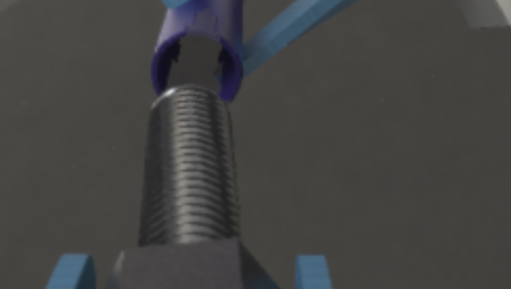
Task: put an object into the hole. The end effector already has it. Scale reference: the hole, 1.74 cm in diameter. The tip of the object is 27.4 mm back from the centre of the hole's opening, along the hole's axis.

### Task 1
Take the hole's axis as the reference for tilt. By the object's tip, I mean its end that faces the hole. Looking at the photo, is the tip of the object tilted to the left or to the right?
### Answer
To the left.

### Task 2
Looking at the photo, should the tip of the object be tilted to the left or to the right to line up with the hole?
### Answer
To the right.

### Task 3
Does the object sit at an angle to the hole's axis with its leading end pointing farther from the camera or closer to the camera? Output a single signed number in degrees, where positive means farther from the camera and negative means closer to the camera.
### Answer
-4

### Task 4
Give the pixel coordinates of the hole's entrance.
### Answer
(196, 74)

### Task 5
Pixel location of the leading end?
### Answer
(190, 121)

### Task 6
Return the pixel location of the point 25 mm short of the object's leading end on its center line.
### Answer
(190, 187)

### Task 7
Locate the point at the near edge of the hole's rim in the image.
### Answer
(202, 36)

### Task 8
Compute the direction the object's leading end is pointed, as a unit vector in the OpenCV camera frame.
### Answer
[-0.05, -0.47, 0.88]

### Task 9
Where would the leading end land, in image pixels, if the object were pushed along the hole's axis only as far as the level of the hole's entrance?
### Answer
(197, 75)

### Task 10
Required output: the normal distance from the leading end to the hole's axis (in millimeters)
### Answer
0.3
